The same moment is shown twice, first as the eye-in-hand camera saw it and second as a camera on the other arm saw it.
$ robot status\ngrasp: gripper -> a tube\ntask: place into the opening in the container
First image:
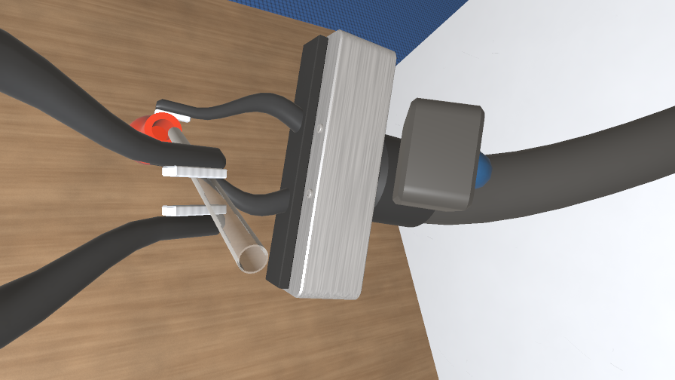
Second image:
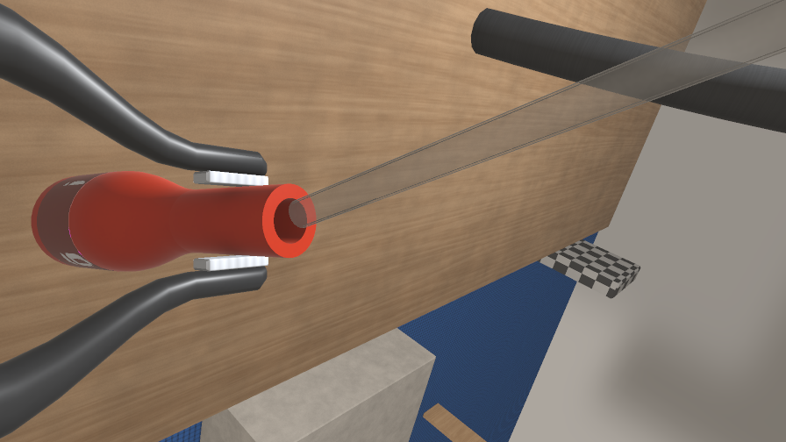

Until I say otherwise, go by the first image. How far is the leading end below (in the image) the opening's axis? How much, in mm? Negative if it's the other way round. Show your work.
Leading end at (174, 133), opening at (163, 129)
Gap along the axis ≈ 6.5 mm
Pushed straight in, it lands at (172, 134)
Its miss has a component of 4.6 px down in the image
Scale that way ≈ 2.29 px/mm
Offset = 4.6 / 2.29 = 2.0 mm
Answer: +2.0
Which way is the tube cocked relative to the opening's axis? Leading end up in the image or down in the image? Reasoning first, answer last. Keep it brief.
Leading end at (174, 133)
50 mm back along its center line: (191, 160)
If it were straight, that would be at (194, 120)
The difference has a component of 40.1 px down in the image
At about 3.1 px/mm, that's 40.1 / 3.1 = 12.9 mm
Its back end leans asin(12.9 / 50) = 15° that way, so its leading end points up in the image
Answer: up
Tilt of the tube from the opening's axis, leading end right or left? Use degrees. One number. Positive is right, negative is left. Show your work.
Leading end at (174, 133)
50 mm back along its center line: (191, 160)
If it were straight, that would be at (194, 120)
The difference has a component of 2.8 px left
At about 3.22 px/mm, that's 2.8 / 3.22 = 0.9 mm
Its back end leans asin(0.9 / 50) = 1° that way, so its leading end points right
Answer: +1
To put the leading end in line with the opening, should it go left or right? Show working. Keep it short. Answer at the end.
Leading end at (174, 133), opening at (163, 129)
Gap along the axis ≈ 6.5 mm
Pushed straight in, it lands at (172, 134)
Its miss has a component of 9.3 px right
Scale that way ≈ 2.44 px/mm
Offset = 9.3 / 2.44 = 3.8 mm
Answer: left
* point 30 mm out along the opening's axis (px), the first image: (171, 122)
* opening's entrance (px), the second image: (291, 220)
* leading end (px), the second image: (299, 214)
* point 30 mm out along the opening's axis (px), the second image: (416, 220)
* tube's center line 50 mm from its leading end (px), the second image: (555, 113)
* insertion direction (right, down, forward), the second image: [-0.83, 0.00, 0.55]
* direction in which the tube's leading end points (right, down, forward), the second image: [-0.79, 0.26, 0.56]
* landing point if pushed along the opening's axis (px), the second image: (275, 214)
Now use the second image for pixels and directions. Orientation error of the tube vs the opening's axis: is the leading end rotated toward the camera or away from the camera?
away
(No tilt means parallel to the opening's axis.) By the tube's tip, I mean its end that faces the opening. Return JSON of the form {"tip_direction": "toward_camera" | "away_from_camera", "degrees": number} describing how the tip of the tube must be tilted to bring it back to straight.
{"tip_direction": "toward_camera", "degrees": 2}
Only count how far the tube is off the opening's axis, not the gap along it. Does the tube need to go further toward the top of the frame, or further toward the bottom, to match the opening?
Further toward the bottom
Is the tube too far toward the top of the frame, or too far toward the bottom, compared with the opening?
Too far toward the top
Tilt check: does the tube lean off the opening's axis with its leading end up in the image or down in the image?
down
